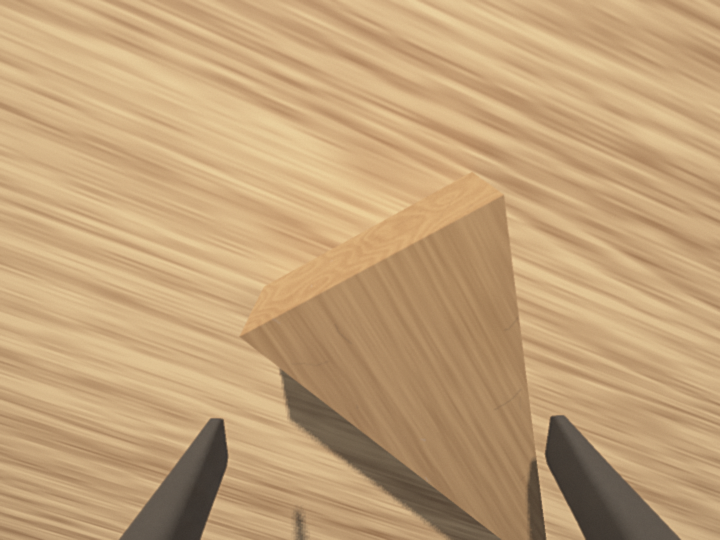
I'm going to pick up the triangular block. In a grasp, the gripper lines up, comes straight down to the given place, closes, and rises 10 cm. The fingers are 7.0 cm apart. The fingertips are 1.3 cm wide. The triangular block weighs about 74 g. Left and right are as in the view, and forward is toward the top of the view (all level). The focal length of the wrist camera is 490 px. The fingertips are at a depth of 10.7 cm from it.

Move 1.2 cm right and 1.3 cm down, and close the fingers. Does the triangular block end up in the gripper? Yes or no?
No

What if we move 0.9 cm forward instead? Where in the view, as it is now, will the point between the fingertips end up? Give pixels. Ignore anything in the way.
[387, 402]

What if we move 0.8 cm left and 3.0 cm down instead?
[352, 364]

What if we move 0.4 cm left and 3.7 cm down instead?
[366, 353]
